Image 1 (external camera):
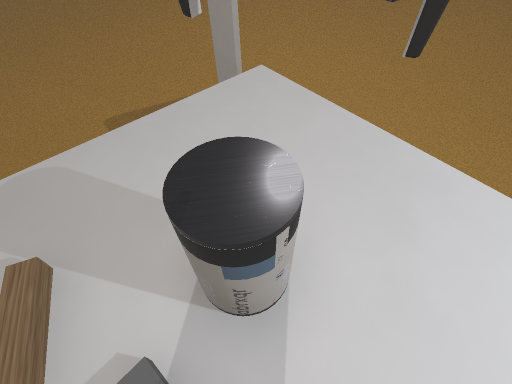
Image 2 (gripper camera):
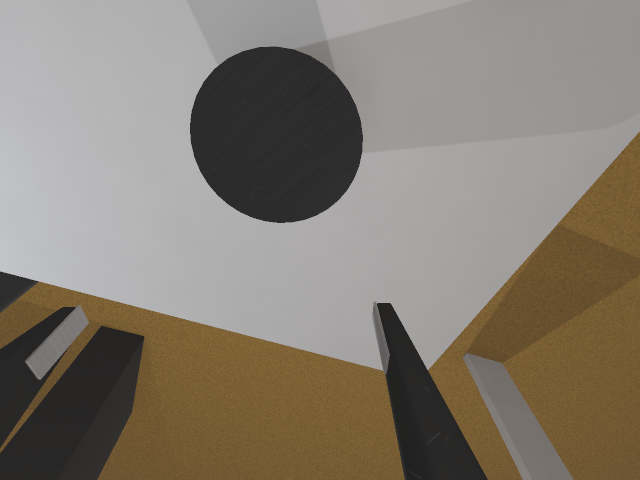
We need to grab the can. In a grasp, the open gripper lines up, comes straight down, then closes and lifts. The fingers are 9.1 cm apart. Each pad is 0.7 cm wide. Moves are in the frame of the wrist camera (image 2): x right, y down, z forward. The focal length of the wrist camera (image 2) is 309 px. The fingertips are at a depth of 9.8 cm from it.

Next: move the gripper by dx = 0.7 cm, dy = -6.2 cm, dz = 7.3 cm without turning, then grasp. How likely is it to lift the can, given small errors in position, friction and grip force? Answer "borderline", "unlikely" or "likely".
likely

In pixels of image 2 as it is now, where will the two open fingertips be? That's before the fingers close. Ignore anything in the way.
(198, 169) and (362, 168)

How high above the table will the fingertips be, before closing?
7.8 cm

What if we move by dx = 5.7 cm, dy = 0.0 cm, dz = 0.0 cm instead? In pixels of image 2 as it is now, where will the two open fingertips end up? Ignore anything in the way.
(267, 313) and (553, 310)

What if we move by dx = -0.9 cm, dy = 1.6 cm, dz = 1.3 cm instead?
(87, 351) and (342, 347)

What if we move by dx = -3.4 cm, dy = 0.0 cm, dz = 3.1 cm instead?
(59, 296) and (279, 293)

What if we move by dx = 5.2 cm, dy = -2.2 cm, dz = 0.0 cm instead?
(251, 242) and (537, 239)

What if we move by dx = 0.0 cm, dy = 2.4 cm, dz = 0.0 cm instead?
(85, 389) and (372, 384)

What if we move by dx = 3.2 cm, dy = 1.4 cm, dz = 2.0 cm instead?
(209, 337) and (447, 334)

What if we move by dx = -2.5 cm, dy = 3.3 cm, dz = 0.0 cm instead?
(6, 419) and (295, 414)

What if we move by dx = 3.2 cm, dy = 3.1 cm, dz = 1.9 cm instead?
(209, 384) and (449, 380)
